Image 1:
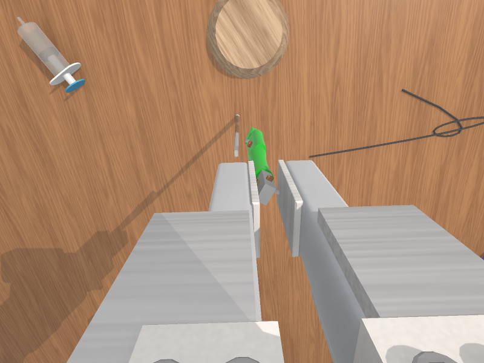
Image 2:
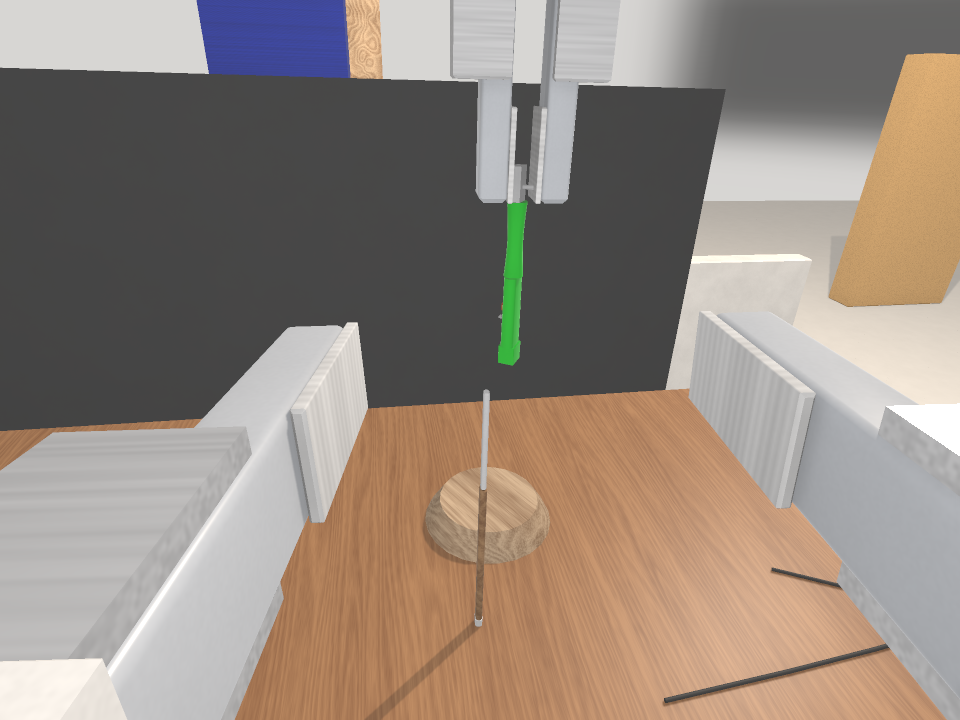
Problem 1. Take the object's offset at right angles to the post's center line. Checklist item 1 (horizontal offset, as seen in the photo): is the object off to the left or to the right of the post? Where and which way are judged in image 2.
Right
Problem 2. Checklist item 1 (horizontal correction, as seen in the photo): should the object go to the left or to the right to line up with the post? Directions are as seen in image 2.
Left
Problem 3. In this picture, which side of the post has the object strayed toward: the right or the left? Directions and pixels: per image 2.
It has strayed toward the right.
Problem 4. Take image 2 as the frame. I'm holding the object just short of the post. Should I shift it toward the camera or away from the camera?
I should shift it toward the camera.
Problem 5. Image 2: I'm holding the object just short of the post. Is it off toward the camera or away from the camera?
It's off away from the camera.
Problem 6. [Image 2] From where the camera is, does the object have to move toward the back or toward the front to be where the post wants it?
front
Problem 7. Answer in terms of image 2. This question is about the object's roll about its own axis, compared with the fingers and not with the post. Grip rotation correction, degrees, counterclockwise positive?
+28°
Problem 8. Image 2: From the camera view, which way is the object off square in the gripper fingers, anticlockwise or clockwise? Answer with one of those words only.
clockwise
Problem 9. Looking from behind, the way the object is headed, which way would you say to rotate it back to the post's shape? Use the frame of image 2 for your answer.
Counterclockwise.
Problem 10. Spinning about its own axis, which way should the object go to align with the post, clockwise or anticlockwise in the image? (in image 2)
It should go anticlockwise.
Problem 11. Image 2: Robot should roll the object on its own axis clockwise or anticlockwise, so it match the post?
anticlockwise
